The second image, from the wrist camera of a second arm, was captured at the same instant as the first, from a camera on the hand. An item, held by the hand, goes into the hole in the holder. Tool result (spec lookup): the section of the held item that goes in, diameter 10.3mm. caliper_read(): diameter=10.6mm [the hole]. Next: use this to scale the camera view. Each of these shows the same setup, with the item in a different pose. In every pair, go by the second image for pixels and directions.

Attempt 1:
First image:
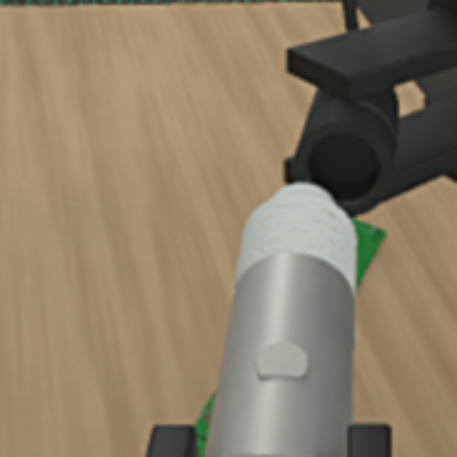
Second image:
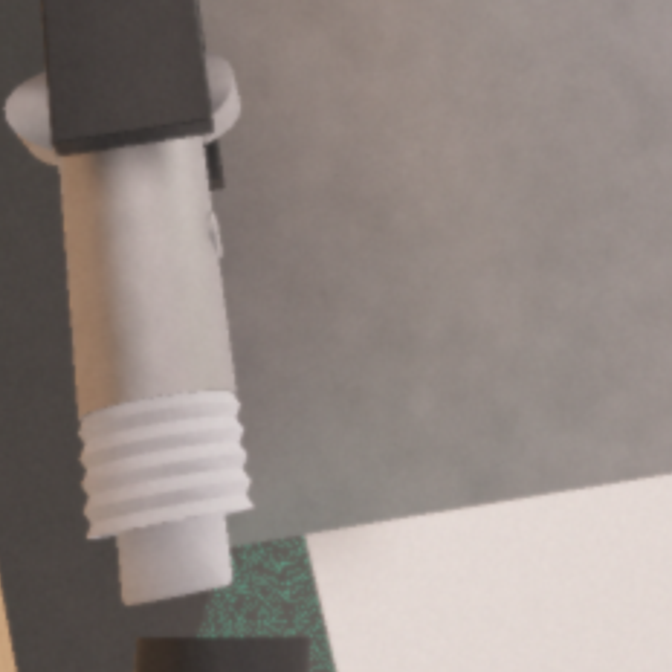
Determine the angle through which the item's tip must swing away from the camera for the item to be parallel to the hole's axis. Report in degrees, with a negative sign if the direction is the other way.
-4

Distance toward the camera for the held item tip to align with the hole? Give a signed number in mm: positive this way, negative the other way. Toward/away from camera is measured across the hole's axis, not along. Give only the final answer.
6.0

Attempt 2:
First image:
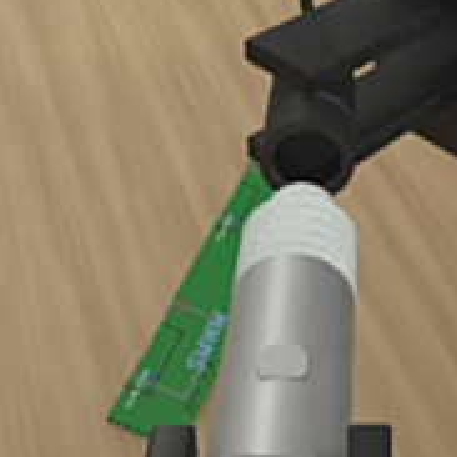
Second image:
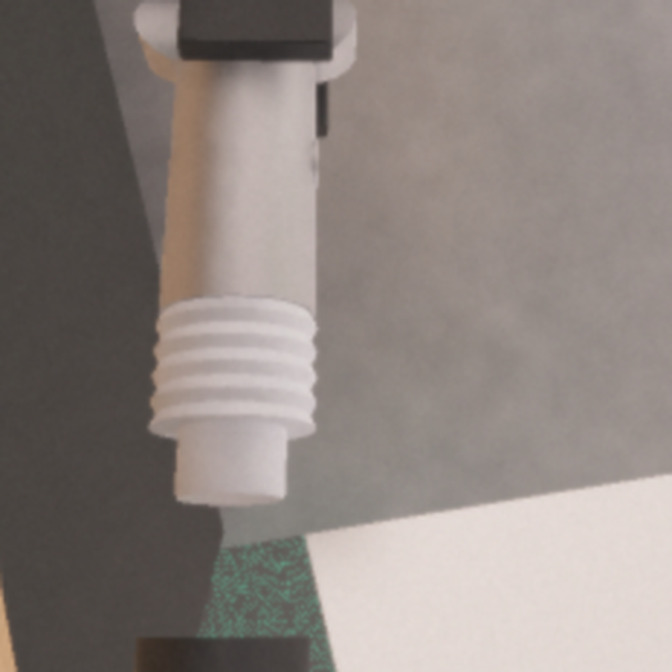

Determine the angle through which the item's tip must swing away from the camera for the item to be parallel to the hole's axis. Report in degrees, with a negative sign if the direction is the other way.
0

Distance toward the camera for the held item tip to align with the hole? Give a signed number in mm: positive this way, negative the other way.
0.0
